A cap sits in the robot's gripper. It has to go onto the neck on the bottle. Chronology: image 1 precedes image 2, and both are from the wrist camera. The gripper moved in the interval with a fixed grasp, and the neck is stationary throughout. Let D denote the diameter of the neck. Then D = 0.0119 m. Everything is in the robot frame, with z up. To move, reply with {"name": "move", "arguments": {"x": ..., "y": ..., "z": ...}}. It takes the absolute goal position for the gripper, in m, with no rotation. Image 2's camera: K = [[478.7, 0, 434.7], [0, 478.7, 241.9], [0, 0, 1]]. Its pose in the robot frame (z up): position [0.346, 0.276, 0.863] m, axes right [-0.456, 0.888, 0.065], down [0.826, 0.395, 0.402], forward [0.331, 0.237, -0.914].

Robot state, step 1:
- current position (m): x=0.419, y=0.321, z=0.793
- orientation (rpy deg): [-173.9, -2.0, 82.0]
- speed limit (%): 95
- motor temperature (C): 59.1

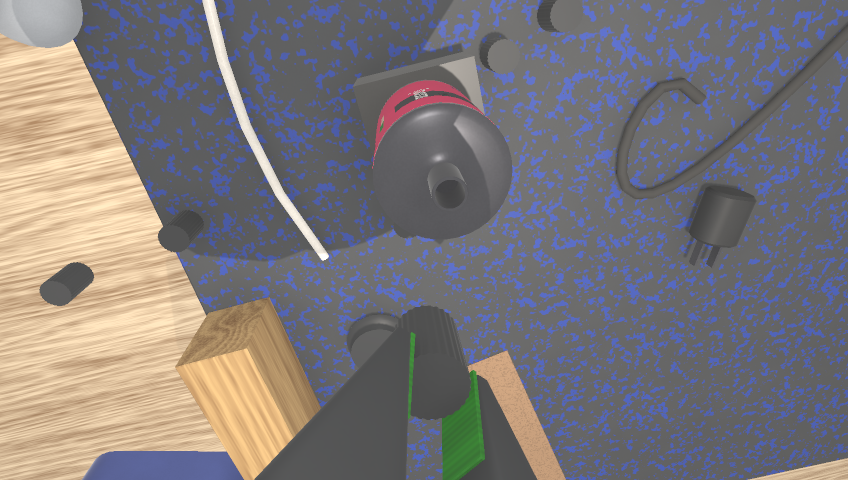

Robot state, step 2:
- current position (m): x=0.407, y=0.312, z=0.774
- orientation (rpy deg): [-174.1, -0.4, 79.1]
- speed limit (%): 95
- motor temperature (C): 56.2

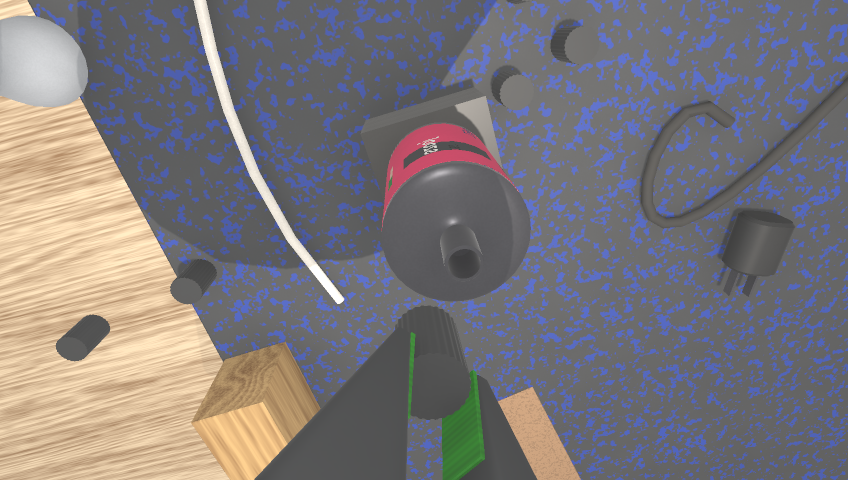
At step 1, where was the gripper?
x=0.419, y=0.321, z=0.793
